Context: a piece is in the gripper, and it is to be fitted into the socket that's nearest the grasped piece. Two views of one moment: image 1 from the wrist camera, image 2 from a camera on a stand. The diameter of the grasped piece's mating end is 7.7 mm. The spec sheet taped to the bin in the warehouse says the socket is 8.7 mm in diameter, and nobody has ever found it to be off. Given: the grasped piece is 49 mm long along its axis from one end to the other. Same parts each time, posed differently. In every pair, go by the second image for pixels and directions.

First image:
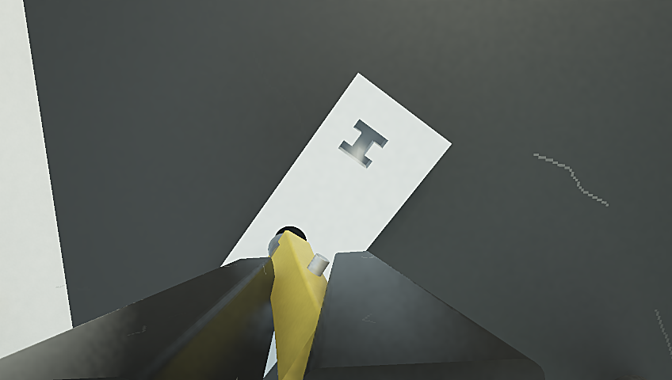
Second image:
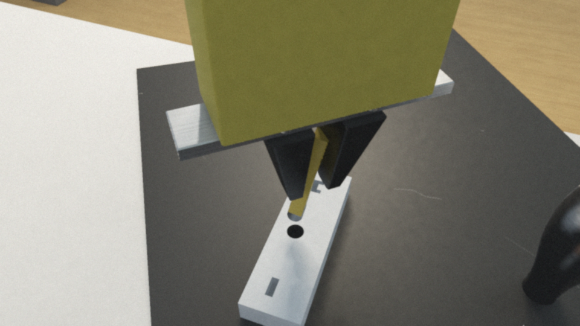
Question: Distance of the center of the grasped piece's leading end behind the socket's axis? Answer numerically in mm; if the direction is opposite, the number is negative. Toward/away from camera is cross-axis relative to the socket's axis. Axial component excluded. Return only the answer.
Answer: 1.9
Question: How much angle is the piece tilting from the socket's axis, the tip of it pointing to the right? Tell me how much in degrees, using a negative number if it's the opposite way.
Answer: -13
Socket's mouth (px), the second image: [295, 231]
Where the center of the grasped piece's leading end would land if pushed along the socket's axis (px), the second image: [293, 228]

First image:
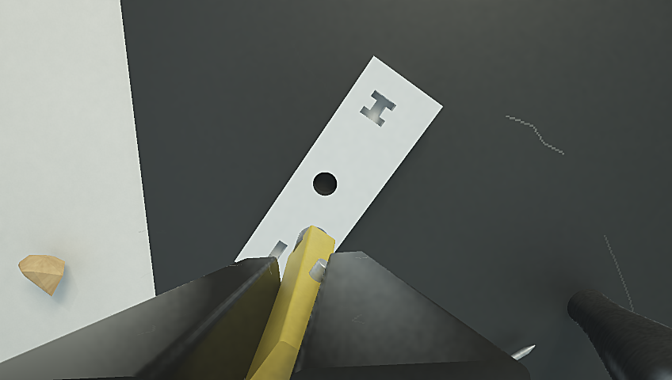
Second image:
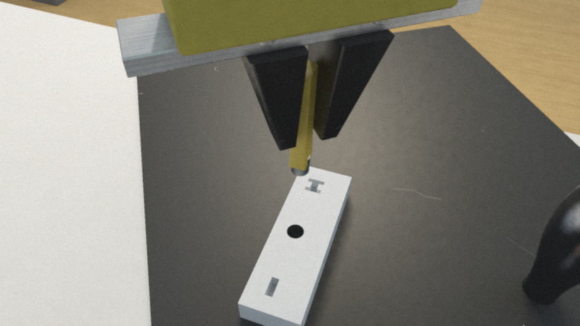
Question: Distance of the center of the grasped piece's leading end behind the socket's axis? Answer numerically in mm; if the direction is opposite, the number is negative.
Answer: -3.4
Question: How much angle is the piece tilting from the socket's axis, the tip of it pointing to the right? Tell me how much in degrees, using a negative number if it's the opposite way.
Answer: -1
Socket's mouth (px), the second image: [295, 231]
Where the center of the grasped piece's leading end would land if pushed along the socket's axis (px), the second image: [297, 237]
